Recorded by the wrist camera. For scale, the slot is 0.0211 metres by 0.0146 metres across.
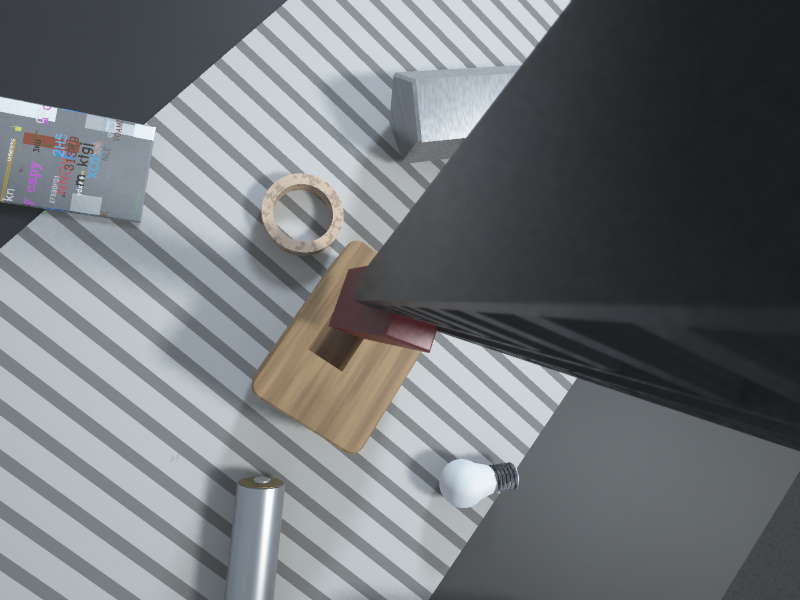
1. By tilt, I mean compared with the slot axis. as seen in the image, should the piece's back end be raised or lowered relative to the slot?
it should be raised.
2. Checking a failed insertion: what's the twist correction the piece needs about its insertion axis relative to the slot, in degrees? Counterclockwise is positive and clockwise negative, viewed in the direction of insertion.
-15°
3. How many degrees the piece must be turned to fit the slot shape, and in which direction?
15° clockwise
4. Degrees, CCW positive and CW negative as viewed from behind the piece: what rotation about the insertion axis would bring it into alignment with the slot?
-15°
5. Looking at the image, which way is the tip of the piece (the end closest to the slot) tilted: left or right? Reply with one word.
left
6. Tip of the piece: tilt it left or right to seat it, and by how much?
Right by 8°
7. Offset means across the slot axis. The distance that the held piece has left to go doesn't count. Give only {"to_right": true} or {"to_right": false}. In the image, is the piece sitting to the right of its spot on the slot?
{"to_right": true}
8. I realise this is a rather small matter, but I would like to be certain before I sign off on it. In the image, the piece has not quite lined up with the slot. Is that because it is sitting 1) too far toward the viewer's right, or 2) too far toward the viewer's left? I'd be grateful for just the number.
1
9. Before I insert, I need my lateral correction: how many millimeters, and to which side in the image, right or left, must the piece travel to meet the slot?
1.9 mm, left
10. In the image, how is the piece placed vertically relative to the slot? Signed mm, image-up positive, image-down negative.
+9.8 mm
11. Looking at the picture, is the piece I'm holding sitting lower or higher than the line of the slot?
higher
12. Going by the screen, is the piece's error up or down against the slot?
The error is up on the screen.
